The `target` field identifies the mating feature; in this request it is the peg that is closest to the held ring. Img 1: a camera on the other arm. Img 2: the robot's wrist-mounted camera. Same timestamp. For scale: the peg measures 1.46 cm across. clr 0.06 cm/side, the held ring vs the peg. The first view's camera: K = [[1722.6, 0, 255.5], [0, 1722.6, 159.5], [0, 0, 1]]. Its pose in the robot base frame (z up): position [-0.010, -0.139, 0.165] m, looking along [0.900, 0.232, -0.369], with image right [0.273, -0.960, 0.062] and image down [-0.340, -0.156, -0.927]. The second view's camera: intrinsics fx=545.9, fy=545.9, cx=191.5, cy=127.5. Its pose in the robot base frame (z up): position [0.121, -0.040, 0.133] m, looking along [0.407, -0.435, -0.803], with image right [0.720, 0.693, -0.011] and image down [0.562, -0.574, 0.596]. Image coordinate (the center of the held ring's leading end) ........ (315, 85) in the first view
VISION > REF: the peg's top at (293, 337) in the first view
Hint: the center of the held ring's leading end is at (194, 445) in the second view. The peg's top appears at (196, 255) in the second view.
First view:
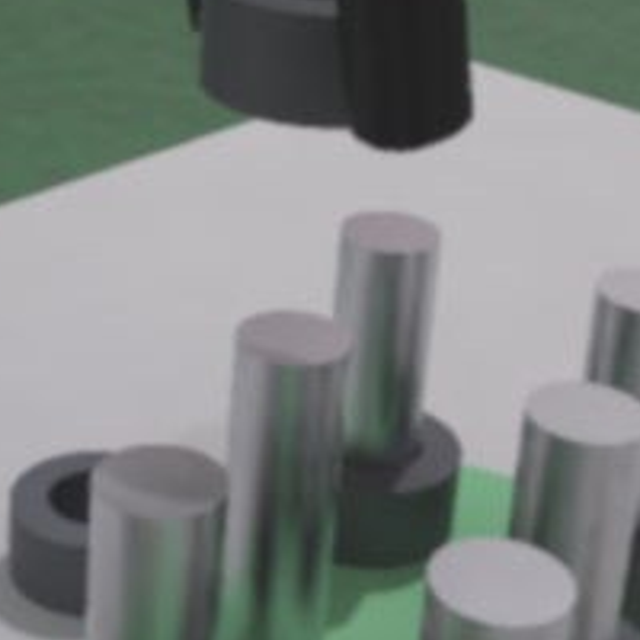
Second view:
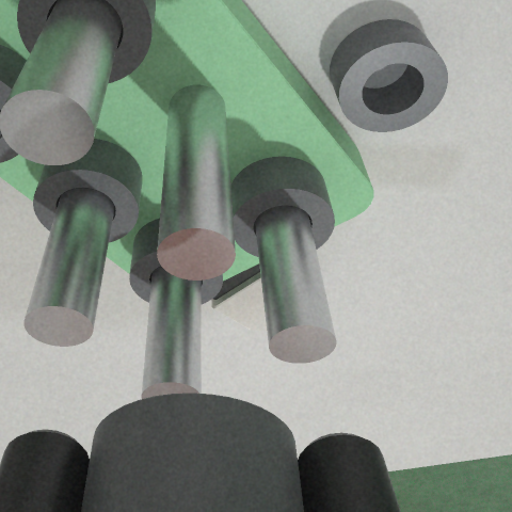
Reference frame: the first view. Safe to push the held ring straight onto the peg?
Yes. It's lined up and straight, so slide it straight on.

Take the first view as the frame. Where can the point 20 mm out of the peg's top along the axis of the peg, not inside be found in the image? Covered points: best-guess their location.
(304, 188)

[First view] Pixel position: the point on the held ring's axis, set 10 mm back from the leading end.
(321, 4)

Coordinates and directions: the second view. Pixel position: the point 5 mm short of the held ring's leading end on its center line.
(193, 485)

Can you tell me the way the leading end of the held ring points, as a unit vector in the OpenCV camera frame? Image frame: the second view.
[0.02, -0.58, 0.81]

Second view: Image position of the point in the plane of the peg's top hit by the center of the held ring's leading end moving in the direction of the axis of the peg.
(195, 256)

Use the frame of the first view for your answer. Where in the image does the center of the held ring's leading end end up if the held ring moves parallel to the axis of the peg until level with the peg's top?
(295, 337)
